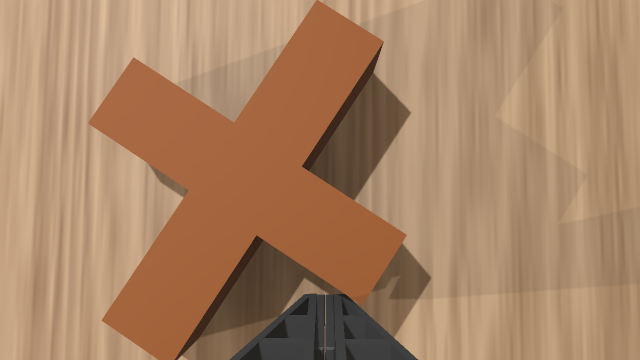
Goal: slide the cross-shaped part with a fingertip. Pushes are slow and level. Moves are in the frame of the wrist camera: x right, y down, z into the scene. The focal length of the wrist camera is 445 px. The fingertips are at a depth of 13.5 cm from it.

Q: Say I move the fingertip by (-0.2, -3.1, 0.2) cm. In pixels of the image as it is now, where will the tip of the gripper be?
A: (317, 209)

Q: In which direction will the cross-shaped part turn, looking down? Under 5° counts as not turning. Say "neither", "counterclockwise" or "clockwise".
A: counterclockwise
